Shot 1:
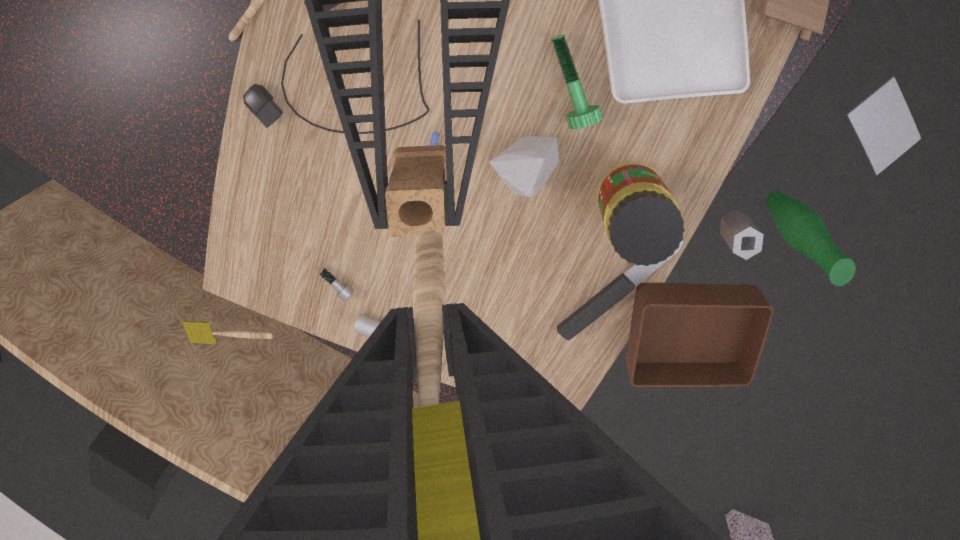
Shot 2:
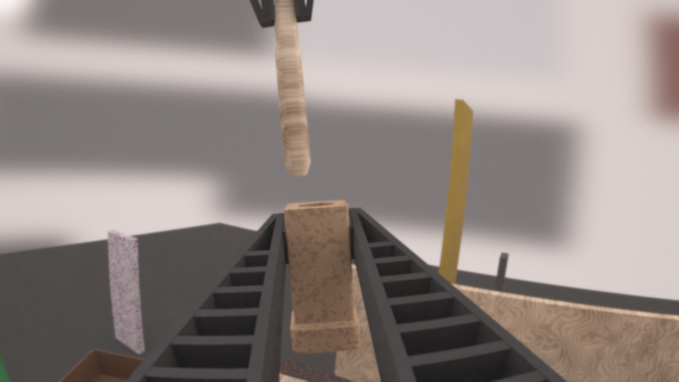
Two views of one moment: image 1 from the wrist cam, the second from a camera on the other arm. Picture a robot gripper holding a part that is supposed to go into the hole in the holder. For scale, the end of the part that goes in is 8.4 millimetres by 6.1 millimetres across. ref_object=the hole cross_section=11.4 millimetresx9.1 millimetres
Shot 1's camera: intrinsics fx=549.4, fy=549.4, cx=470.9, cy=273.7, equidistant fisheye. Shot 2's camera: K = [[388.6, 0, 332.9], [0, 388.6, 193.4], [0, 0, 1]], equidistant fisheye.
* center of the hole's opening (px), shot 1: [415, 213]
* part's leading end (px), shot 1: [430, 235]
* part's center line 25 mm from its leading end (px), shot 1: [429, 272]
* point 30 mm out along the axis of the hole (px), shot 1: [409, 256]
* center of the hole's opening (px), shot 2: [315, 204]
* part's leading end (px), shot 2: [298, 175]
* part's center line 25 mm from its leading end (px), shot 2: [291, 97]
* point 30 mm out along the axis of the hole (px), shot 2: [309, 108]
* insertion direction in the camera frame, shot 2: [0.06, 0.99, 0.09]
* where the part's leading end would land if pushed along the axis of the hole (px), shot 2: [300, 204]
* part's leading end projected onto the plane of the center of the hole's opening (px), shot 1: [430, 223]
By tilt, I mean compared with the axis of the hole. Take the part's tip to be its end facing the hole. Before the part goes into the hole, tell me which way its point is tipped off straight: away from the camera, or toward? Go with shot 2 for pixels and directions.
Away
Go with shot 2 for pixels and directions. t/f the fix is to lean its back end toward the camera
false
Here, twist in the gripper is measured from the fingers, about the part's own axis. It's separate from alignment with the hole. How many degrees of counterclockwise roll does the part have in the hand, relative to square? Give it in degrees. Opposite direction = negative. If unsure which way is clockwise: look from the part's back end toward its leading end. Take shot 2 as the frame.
8.9
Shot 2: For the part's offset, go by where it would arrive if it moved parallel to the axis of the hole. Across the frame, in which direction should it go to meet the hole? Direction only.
right
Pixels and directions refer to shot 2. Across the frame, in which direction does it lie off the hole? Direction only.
left
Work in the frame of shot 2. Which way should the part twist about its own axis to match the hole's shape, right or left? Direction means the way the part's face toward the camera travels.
left
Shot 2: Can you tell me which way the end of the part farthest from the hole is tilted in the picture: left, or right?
Left
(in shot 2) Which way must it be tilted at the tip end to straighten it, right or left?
left
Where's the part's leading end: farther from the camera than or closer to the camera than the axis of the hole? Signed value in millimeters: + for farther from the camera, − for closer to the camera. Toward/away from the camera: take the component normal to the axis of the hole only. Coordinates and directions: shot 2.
3.9
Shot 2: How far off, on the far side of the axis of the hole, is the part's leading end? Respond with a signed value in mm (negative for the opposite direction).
3.9
